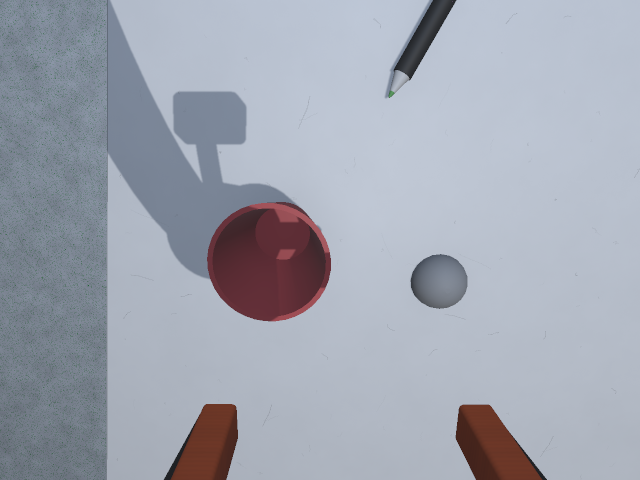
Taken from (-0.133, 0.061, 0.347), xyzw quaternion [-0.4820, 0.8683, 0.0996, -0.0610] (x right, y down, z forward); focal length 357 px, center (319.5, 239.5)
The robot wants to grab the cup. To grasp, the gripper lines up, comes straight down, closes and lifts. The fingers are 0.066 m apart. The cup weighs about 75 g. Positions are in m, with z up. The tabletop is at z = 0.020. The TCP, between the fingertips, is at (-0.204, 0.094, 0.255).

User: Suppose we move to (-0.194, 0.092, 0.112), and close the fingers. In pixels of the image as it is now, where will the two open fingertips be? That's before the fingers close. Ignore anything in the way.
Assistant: (276, 257) and (373, 258)

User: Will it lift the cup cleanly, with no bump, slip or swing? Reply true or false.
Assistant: true
